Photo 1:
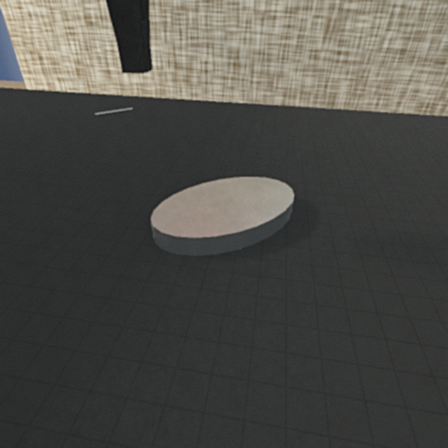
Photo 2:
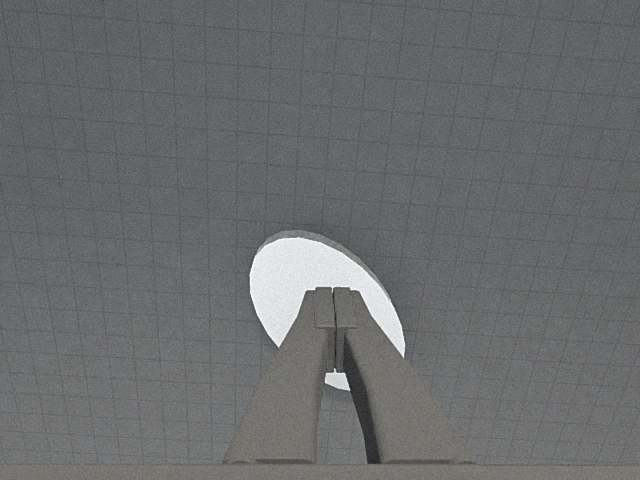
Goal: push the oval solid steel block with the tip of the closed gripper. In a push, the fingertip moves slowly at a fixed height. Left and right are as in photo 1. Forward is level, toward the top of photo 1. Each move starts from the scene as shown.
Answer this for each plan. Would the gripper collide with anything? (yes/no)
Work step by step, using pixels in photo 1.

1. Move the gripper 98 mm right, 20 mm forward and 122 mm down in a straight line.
Path of the gripper's tip: (137, 70) to (269, 217)
Height above the table: 110 mm to -13 mm
After 122 mm, a finger hits the oval solid steel block at (255, 192).
Answer: yes

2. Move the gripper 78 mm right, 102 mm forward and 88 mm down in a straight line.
Path of the gripper's tip: (137, 70) to (244, 147)
Height above the table: 110 mm to 22 mm
Nothing is in the way.
Answer: no
